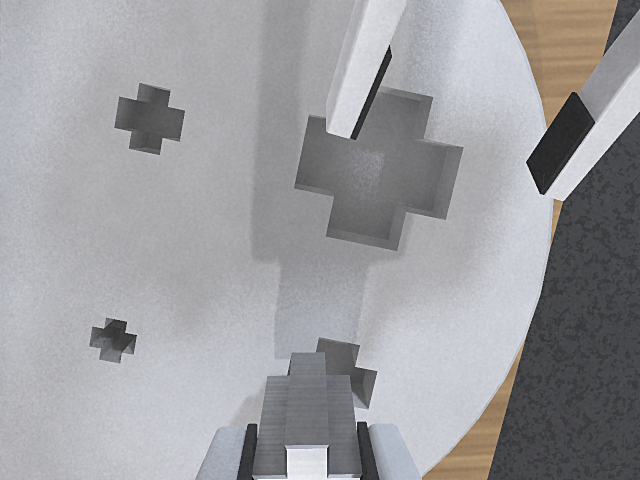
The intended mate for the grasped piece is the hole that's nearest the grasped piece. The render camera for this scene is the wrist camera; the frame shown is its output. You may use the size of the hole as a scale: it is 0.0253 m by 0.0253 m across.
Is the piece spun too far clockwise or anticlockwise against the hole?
anticlockwise
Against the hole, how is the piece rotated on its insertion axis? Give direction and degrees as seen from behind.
Anticlockwise 12°
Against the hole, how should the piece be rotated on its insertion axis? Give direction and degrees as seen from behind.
Clockwise 12°
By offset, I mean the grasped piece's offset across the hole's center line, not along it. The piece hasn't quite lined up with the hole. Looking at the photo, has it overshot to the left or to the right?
It has overshot to the left.
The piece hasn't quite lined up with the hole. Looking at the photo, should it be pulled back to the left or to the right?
It should be pulled back to the right.
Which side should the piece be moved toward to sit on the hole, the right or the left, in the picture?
right
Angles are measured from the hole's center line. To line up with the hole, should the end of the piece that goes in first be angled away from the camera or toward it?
away
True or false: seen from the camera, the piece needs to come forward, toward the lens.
False
